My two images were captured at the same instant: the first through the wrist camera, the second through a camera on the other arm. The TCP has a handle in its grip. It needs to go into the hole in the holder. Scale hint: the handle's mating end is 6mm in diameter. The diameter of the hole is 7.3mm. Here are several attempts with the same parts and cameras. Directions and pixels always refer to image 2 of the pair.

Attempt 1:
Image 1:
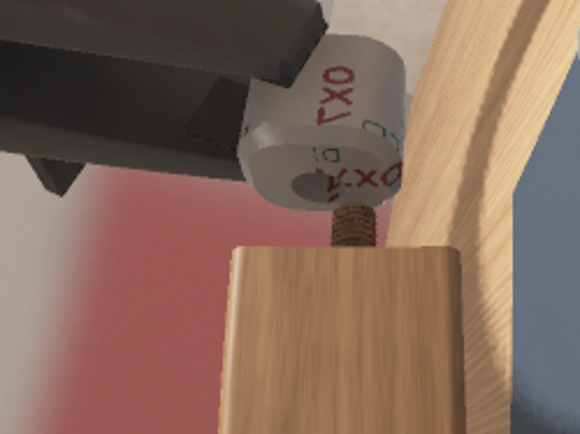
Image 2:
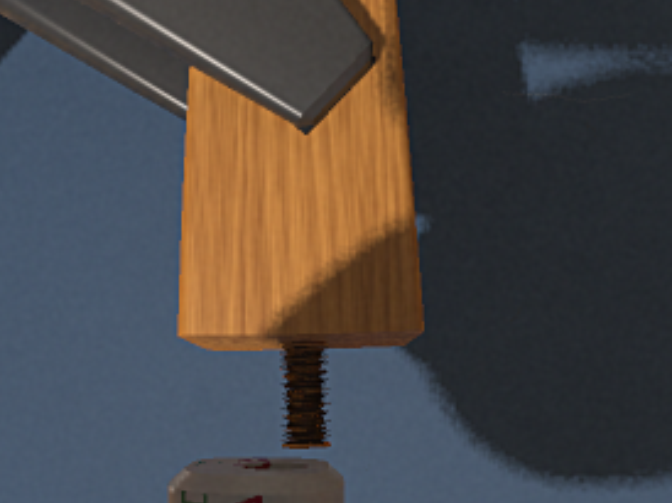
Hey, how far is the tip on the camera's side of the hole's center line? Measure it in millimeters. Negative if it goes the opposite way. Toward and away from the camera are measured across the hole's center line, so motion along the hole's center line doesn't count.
-4.4

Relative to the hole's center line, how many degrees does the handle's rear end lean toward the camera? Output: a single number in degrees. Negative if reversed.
-2
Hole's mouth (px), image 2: (274, 466)
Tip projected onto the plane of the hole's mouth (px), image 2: (306, 461)
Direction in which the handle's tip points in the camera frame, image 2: [0.03, 0.93, -0.38]

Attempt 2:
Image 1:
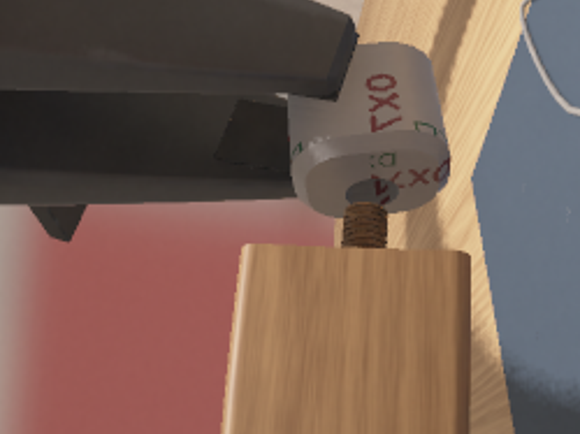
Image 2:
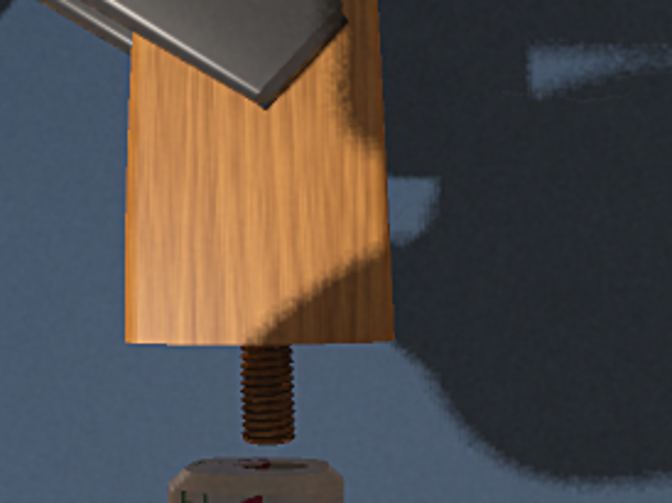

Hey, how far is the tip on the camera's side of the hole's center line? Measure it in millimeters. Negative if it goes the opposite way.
1.1

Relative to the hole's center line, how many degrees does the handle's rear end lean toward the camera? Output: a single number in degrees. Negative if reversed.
9
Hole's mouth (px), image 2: (274, 466)
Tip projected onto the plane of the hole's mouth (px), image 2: (269, 467)
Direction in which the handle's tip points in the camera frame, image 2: [0.02, 0.98, -0.18]

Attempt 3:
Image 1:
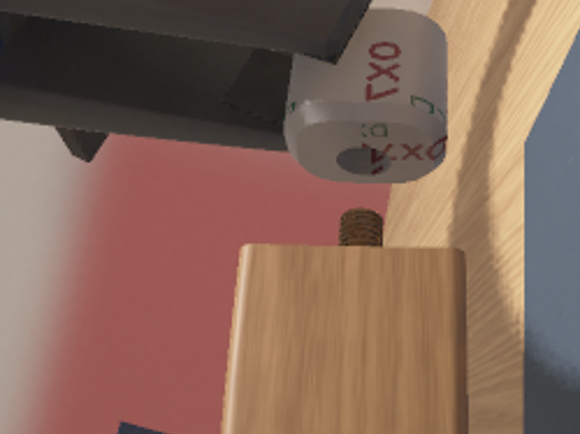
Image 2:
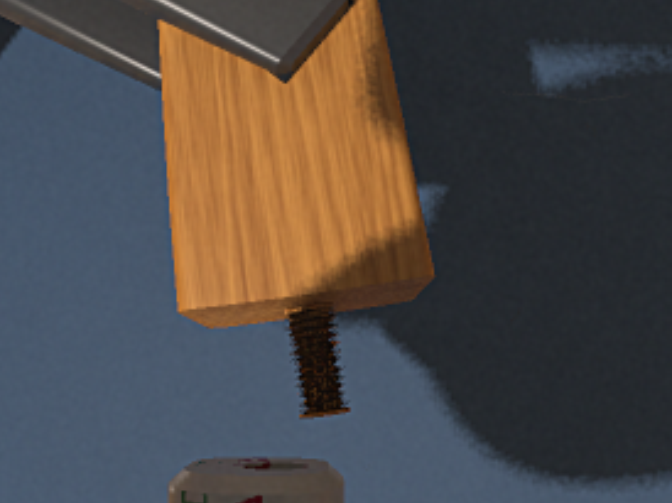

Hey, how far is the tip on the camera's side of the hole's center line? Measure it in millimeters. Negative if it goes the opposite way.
0.5

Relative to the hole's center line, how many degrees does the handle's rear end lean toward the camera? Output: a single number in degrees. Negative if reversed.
-1
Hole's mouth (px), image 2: (274, 466)
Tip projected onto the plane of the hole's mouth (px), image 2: (326, 466)
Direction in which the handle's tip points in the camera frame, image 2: [0.15, 0.92, -0.36]
